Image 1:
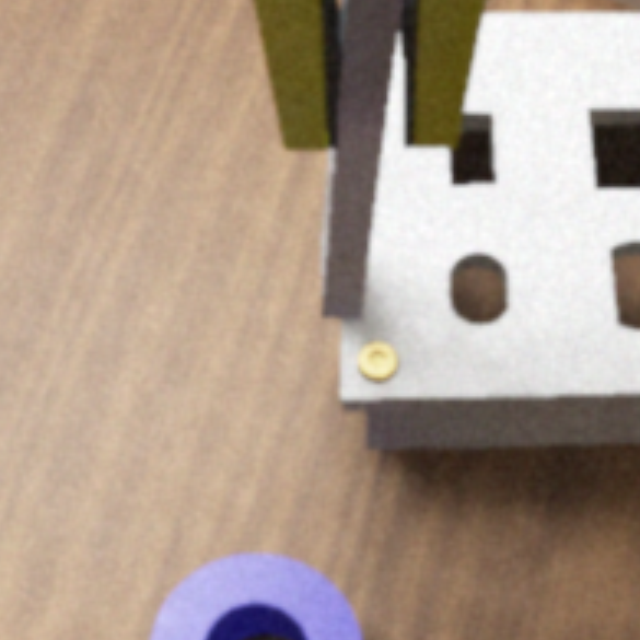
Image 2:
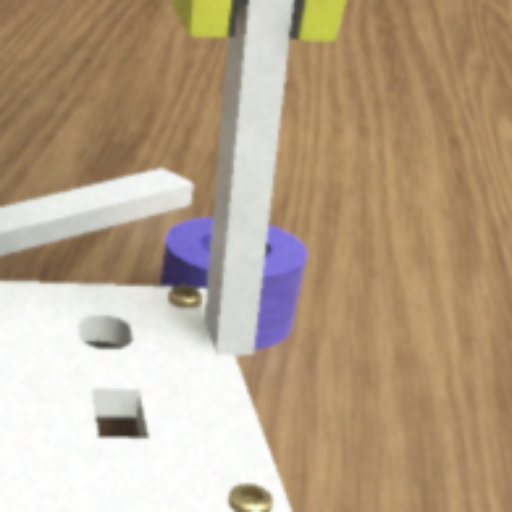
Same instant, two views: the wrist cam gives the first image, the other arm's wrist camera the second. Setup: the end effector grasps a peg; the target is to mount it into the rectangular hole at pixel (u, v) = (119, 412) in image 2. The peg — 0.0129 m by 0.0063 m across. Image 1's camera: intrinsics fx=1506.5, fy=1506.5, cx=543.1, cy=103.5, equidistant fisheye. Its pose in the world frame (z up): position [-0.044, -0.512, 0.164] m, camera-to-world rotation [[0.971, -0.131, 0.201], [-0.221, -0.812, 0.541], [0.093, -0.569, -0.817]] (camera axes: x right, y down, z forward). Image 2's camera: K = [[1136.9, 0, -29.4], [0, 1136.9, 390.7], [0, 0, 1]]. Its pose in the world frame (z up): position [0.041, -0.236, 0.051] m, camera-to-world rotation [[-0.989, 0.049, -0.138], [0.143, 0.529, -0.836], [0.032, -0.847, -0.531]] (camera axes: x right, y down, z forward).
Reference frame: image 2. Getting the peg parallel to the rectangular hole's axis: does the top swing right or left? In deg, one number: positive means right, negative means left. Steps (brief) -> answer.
Leading end at (227, 336)
50 mm back along its center line: (255, 53)
If it were straight, that would be at (277, 51)
The difference has a component of 21.5 px left
At about 6.69 px/mm, that's 21.5 / 6.69 = 3.2 mm
Its top leans asin(3.2 / 50) = 4° that way, so its leading end points right
Answer: 4
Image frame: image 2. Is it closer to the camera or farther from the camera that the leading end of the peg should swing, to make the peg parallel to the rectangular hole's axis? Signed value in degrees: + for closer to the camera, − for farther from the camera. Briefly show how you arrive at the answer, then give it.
Leading end at (227, 336)
50 mm back along its center line: (255, 53)
If it were straight, that would be at (277, 51)
The difference has a component of 3.1 px closer to the camera
At about 1.73 px/mm, that's 3.1 / 1.73 = 1.8 mm
Its top leans asin(1.8 / 50) = 2° that way, so its leading end points farther from the camera
Answer: 2
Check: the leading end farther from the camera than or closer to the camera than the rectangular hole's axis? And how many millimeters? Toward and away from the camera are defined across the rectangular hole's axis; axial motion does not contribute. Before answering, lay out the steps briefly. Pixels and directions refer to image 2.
Image 2: leading end at (227, 336), rectangular hole at (119, 412)
Image 1: leading end at (341, 282), rectangular hole at (472, 148)
Let g be the gap along the axis, d the offset away from image 2's camera, and s the offset to the right in image 2
s ≈ 15.8 mm
In image 2 it looks 15.7 mm out along the axis: 0.84 g + 0.54 d - 0.03 s = 15.7
In image 1 it looks -22.9 mm out along the axis: 0.55 g - 0.83 d + 0.08 s = -22.9
Solving: g = 0.4 mm, d = 29.4 mm
Answer: farther, 29.4 mm
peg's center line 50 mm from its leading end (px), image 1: (360, 93)
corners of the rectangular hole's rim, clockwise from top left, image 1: (446, 112), (494, 112), (498, 186), (449, 186)
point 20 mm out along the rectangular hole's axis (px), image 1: (479, 78)
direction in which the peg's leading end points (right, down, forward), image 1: [-0.16, 0.59, 0.79]
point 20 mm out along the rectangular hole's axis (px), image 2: (133, 300)
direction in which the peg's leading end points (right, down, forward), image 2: [0.04, 0.84, 0.55]
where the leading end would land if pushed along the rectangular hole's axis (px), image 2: (227, 338)
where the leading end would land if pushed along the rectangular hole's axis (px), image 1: (341, 284)
